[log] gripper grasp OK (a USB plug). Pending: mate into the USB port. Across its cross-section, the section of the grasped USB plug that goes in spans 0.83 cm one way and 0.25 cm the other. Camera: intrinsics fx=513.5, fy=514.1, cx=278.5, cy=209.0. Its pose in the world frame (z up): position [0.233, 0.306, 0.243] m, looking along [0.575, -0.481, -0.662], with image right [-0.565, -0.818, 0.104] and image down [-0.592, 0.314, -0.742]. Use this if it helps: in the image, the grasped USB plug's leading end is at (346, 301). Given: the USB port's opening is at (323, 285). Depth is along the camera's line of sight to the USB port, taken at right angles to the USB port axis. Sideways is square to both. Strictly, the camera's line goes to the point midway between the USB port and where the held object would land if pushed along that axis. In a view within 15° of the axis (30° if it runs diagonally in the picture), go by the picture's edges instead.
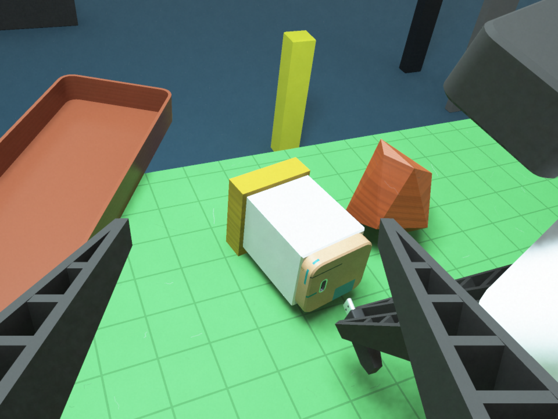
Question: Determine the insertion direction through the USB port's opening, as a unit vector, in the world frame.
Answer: [1.00, 0.00, 0.00]

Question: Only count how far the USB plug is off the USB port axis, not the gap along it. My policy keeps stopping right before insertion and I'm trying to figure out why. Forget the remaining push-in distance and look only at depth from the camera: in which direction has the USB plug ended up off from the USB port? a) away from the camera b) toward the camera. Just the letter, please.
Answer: b

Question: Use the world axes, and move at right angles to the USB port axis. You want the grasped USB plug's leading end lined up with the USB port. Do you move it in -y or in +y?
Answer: -y

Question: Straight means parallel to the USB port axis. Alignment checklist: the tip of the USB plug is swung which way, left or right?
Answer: right

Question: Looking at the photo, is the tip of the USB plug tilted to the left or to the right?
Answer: To the right.

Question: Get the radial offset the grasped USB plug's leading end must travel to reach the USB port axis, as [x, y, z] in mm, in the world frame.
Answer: [0.0, -2.3, -9.8]

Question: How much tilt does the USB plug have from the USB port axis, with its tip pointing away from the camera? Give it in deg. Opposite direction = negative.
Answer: -2

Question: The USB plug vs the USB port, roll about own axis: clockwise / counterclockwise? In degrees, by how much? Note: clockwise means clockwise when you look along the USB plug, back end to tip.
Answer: Unclear from this view: somewhere between 12° clockwise and 17° counterclockwise. I'd look again from closer, or from another side.

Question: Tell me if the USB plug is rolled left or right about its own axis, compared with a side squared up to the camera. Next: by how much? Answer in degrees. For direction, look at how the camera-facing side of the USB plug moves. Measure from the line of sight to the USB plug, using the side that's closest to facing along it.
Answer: Can't tell exactly from this view: somewhere between 9° right and 38° right. I'd look again from closer, or from another side.

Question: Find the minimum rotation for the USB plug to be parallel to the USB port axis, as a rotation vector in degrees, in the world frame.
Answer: [0, 12, 15]
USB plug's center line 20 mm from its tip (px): (362, 338)
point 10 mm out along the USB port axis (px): (334, 298)
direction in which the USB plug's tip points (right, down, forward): [-0.30, -0.80, 0.52]

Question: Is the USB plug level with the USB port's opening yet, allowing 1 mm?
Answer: no
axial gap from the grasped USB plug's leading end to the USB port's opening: 19.9 mm
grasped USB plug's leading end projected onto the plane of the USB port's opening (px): (322, 275)
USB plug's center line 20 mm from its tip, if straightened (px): (373, 330)
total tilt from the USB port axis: 19°
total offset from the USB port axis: 10.1 mm
